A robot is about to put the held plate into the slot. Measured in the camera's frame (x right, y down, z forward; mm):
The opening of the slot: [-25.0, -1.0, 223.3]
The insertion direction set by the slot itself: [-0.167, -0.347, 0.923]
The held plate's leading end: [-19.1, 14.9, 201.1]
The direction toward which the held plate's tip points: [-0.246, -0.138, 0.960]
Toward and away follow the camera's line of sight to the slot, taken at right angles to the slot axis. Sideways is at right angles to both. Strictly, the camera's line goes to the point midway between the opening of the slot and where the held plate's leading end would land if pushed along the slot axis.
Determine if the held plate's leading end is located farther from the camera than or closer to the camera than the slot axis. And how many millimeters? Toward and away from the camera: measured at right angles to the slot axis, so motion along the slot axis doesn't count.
7.2 mm farther
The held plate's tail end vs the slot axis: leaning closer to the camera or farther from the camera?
Closer
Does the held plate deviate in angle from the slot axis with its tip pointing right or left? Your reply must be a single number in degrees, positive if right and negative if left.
-6
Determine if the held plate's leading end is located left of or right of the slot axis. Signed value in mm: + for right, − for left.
0.5
